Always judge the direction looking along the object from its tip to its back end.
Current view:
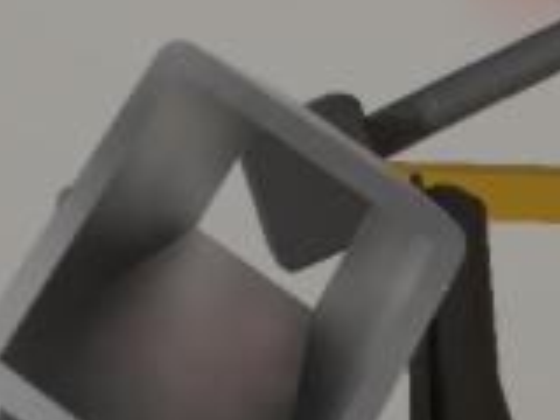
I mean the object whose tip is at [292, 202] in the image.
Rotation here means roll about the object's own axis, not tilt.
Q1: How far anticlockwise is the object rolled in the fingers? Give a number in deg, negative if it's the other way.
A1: 31
